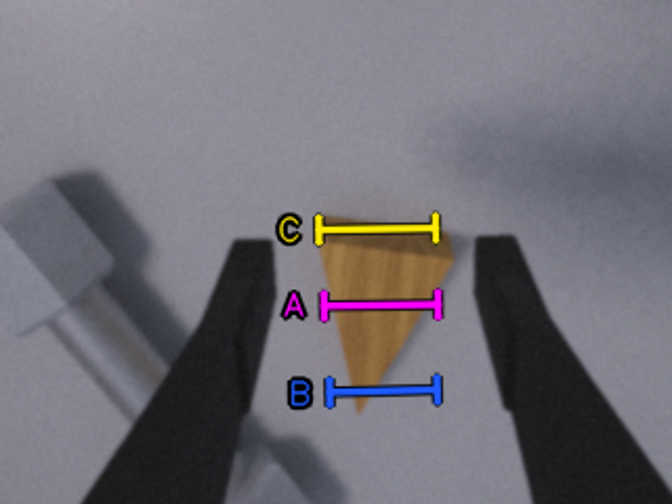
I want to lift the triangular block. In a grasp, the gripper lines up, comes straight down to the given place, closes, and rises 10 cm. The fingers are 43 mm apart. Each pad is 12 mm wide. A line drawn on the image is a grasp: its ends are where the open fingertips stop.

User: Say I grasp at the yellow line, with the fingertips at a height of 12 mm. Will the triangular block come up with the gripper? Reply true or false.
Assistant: false
